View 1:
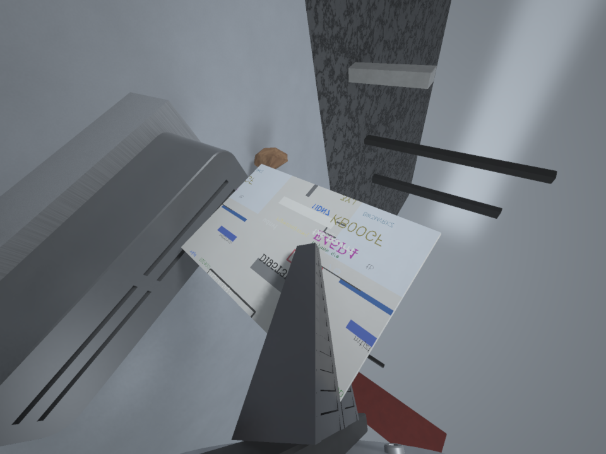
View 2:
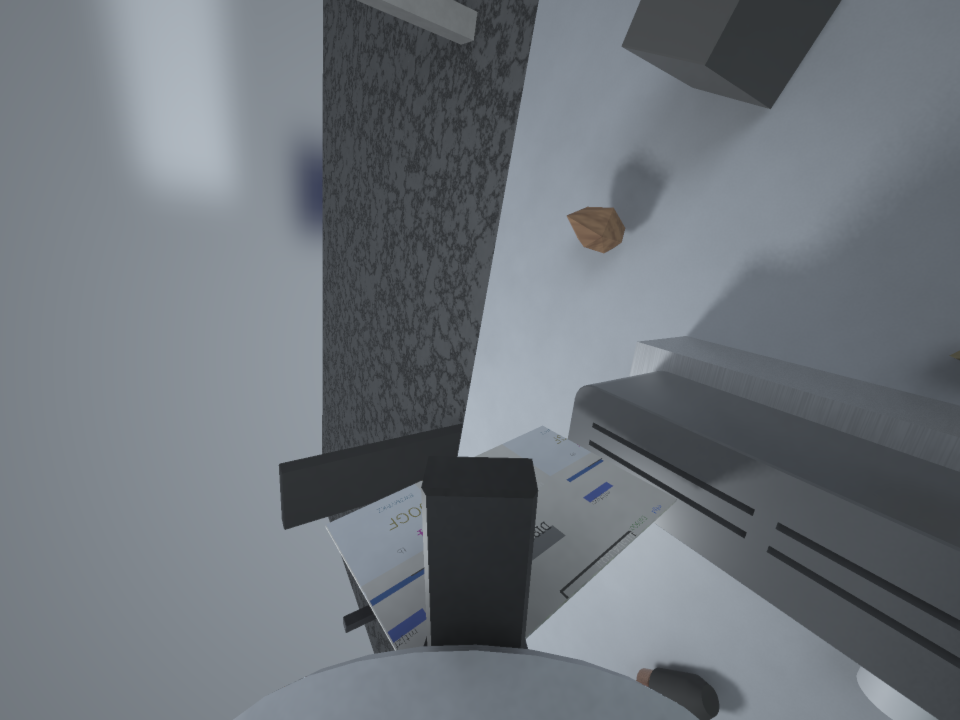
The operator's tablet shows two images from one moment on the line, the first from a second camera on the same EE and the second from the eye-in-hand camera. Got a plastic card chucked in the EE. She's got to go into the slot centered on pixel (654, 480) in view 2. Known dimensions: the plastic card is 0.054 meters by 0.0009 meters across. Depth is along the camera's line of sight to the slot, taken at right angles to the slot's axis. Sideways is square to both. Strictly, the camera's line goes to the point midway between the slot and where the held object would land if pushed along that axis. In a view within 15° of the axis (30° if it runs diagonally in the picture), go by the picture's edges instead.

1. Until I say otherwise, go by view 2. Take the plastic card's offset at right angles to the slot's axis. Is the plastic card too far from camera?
Yes
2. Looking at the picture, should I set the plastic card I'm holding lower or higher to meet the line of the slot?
lower
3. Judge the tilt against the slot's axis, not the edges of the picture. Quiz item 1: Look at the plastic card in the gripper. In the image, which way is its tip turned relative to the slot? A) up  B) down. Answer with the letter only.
A
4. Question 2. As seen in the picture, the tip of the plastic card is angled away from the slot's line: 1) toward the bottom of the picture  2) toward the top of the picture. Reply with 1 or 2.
2
